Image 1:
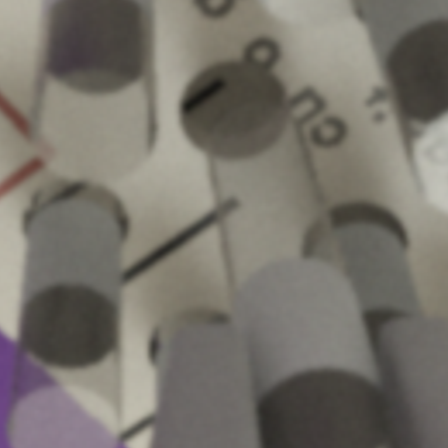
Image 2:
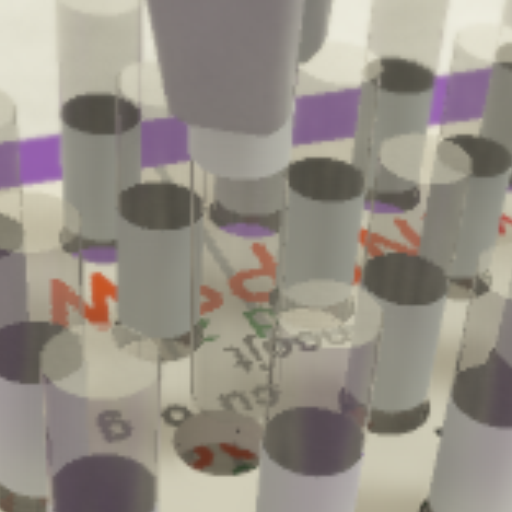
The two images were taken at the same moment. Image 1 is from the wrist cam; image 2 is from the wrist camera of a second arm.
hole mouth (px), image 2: (222, 442)
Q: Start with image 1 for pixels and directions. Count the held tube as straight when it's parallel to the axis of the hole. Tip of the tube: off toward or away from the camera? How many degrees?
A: Away, 2°
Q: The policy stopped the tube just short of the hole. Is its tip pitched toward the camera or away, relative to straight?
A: Its tip is pitched away from the camera.
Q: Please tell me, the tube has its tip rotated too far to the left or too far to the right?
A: Too far to the left.
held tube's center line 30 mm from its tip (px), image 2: (240, 154)
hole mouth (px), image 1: (234, 111)
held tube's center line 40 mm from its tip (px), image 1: (311, 382)
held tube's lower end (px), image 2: (235, 399)
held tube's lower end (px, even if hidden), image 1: (254, 143)
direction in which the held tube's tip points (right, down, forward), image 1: [-0.04, -0.49, 0.87]
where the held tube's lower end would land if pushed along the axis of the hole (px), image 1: (251, 117)
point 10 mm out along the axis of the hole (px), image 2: (226, 373)
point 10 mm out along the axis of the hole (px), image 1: (240, 161)
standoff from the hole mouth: 5.3 mm
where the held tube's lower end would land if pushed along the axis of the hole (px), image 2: (232, 434)
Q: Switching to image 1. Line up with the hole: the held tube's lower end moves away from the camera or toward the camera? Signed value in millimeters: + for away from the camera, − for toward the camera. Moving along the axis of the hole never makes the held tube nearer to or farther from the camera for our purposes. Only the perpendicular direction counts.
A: -0.9
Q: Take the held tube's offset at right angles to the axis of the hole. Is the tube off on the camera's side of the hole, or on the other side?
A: the other side
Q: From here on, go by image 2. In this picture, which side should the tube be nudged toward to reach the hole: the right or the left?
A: It should be nudged toward the left.
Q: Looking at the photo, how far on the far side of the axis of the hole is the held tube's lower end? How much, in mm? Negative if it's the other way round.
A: 1.4
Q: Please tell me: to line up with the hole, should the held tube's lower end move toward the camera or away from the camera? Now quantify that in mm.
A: toward, 1.4 mm
